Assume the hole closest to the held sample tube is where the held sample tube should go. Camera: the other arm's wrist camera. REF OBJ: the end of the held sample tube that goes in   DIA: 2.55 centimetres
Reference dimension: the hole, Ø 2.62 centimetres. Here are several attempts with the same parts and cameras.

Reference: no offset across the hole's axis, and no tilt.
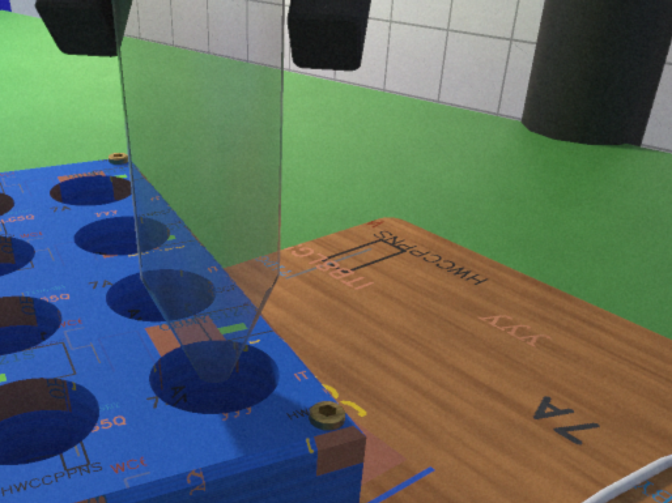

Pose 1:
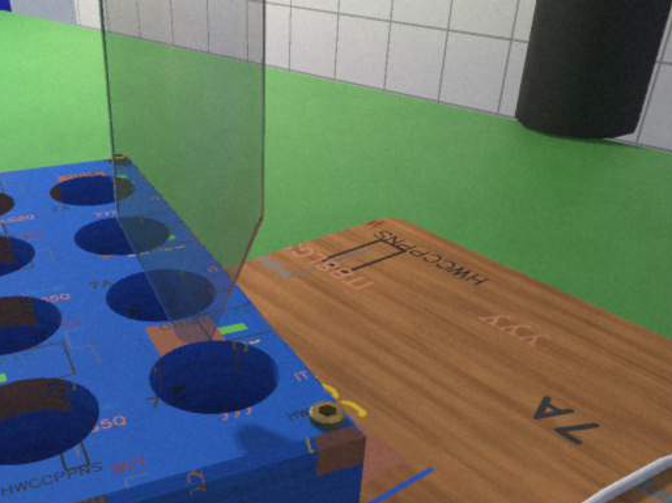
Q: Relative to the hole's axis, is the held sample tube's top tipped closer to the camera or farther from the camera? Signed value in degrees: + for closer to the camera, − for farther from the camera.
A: -9
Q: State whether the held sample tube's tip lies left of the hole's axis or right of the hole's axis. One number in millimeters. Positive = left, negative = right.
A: +3
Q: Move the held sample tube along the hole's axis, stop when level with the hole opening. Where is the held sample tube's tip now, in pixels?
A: [198, 386]
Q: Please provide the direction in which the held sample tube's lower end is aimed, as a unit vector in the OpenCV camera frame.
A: [-0.01, 0.89, 0.46]

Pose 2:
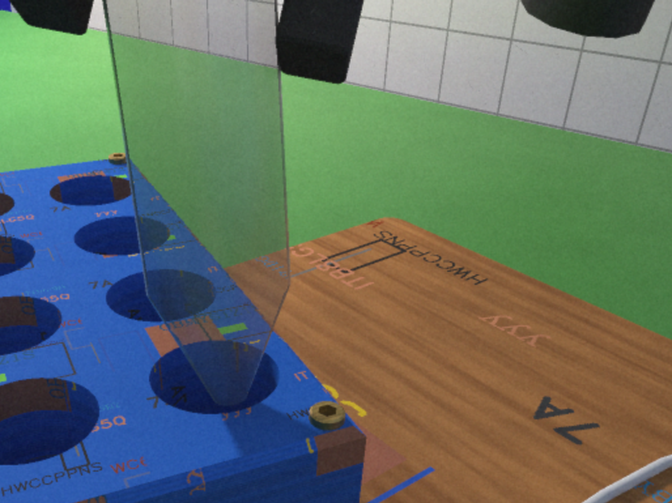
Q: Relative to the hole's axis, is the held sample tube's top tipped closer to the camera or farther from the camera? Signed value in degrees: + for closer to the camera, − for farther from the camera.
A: -7
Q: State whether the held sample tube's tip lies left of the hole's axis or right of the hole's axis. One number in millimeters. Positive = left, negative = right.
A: -3
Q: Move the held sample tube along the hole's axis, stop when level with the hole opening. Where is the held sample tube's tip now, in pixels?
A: [230, 399]
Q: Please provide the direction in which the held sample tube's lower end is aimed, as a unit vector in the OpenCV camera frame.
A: [0.06, 0.87, 0.49]

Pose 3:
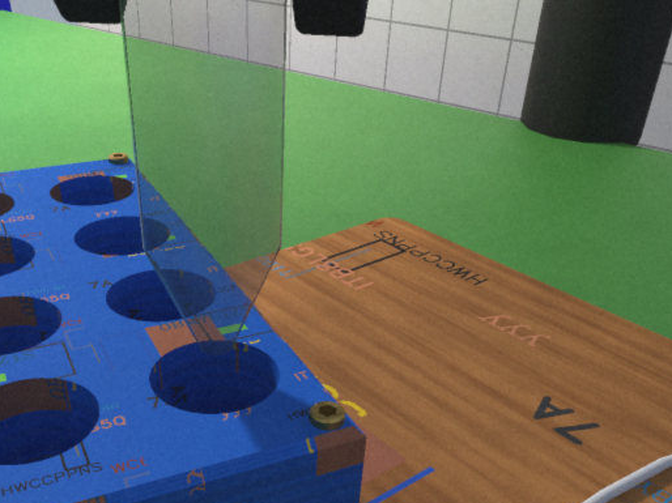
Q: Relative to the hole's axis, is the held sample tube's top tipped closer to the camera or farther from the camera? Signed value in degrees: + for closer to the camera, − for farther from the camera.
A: 0
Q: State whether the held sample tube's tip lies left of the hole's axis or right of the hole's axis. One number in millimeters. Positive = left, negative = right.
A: -1
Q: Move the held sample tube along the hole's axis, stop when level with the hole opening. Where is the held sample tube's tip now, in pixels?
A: [217, 365]
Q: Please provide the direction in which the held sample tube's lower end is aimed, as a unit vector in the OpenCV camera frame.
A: [-0.01, 0.81, 0.59]

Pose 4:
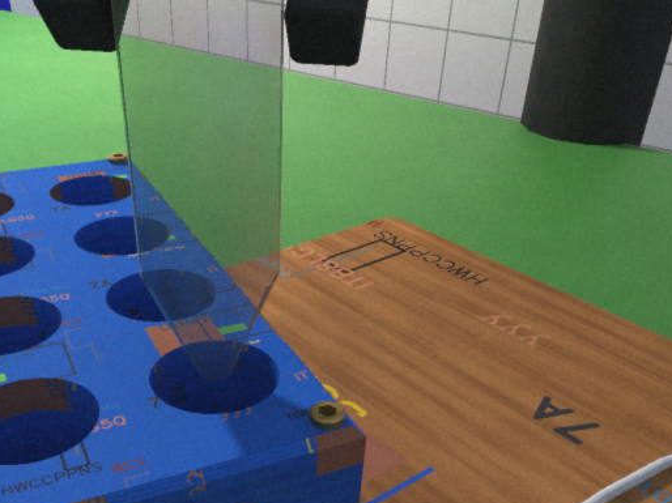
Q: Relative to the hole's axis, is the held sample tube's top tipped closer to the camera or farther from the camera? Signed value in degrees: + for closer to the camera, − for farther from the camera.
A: 0
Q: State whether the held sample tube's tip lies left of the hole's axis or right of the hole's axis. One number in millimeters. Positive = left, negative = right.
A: 0
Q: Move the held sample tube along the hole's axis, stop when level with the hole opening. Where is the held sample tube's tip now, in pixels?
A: [214, 375]
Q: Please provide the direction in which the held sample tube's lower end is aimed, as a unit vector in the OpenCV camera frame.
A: [-0.01, 0.81, 0.59]

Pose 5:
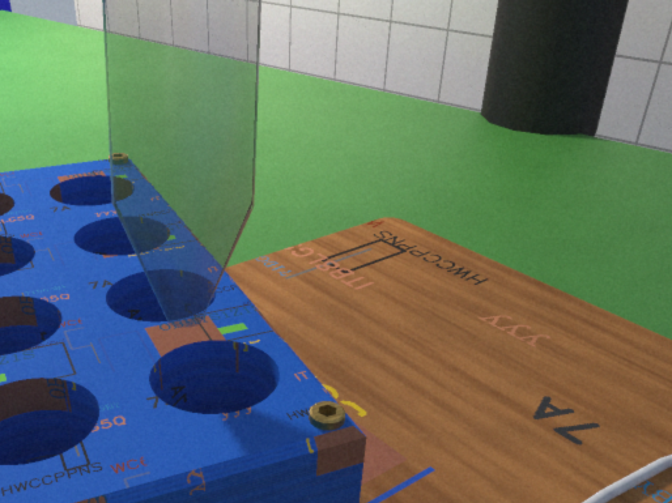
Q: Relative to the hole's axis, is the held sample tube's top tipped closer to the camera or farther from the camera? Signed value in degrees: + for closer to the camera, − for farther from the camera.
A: -10
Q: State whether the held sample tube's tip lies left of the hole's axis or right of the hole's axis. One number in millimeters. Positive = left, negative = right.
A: +5
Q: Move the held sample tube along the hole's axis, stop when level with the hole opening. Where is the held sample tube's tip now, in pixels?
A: [187, 370]
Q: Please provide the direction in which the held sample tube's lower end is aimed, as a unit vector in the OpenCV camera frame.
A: [-0.05, 0.90, 0.44]

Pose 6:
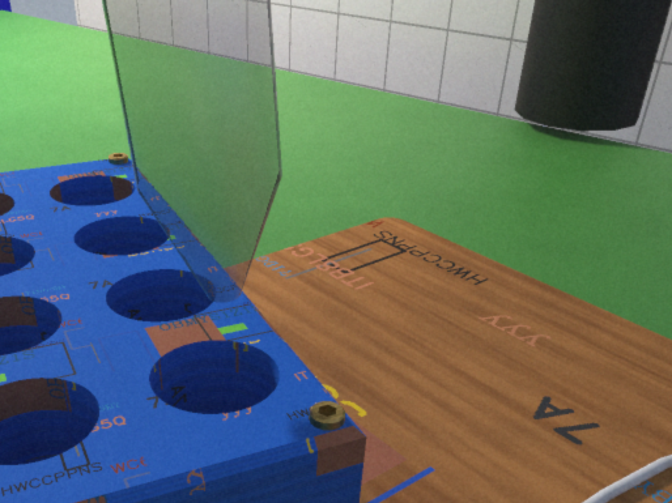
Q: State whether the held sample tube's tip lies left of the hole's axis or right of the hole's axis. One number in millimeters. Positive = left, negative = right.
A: -2
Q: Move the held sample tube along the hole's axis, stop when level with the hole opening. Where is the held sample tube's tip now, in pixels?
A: [226, 363]
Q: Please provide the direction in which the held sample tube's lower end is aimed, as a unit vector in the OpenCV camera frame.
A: [0.08, 0.81, 0.59]
